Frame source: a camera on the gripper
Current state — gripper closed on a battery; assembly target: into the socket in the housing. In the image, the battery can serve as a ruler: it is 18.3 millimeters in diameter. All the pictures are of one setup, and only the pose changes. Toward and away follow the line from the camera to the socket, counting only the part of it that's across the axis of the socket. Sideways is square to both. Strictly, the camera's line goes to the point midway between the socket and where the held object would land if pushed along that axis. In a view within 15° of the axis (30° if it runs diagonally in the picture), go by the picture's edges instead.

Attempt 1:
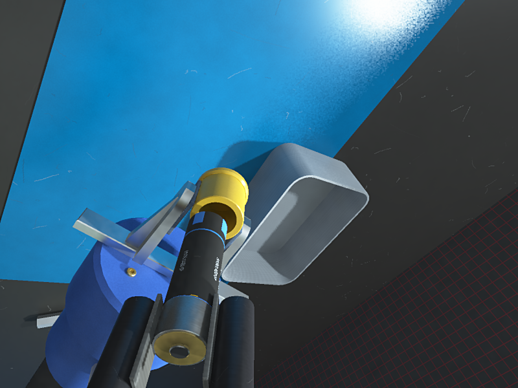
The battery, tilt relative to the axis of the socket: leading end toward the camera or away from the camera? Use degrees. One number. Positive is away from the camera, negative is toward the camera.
-2
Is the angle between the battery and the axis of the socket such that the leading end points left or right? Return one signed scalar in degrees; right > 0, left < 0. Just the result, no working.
0
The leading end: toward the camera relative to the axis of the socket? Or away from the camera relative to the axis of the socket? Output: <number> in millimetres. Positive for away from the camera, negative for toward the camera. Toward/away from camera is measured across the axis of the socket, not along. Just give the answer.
+4.1
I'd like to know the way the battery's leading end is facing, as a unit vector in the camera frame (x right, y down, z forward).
[0.01, -0.52, 0.86]

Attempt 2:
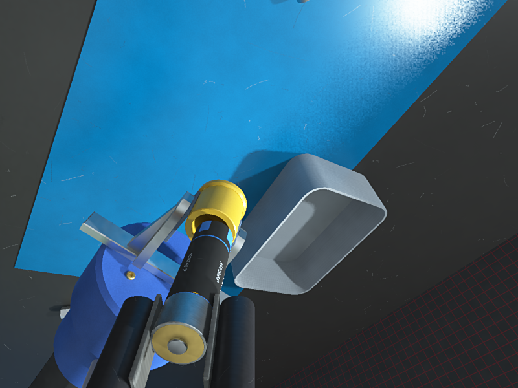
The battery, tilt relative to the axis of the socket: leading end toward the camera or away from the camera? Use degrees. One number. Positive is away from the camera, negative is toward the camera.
+5
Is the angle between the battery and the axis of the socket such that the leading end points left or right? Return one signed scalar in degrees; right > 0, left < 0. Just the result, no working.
-1
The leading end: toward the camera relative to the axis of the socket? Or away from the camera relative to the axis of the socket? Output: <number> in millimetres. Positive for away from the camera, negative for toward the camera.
+0.2
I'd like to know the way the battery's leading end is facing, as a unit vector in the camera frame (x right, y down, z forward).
[0.06, -0.41, 0.91]

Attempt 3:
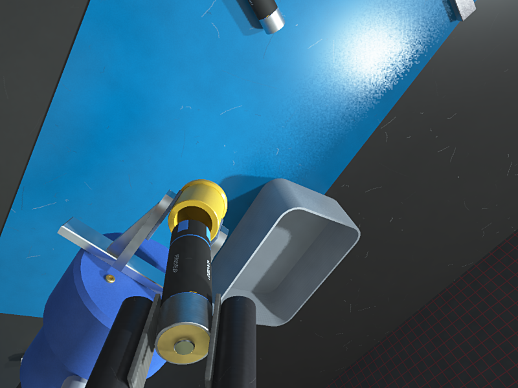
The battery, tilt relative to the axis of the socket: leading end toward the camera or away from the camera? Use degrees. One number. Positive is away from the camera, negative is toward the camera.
0
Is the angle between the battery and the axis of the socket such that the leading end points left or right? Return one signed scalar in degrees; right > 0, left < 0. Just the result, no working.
-10
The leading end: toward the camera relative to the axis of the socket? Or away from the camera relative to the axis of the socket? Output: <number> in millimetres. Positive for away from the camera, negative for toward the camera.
+2.7
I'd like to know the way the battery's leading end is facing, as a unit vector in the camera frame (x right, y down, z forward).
[-0.14, -0.42, 0.90]

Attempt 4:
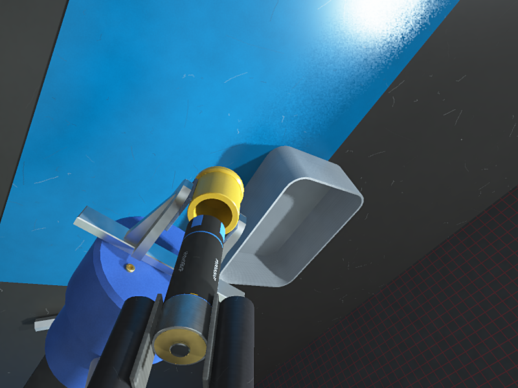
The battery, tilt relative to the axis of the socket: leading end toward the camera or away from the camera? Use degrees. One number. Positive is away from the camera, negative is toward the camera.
0
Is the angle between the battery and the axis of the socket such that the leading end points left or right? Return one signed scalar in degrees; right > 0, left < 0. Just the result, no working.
0
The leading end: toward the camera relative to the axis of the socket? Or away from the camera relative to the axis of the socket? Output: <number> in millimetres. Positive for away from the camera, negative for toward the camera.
+4.3
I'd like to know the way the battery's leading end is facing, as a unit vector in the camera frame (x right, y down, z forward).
[-0.01, -0.48, 0.88]
